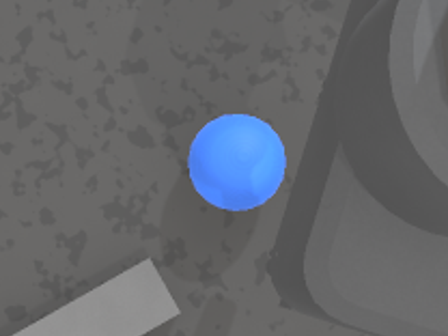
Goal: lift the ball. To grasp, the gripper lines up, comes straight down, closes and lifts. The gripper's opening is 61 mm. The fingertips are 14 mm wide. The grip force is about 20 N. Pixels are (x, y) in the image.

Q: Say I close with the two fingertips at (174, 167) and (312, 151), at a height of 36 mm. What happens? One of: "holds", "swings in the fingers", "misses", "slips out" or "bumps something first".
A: slips out
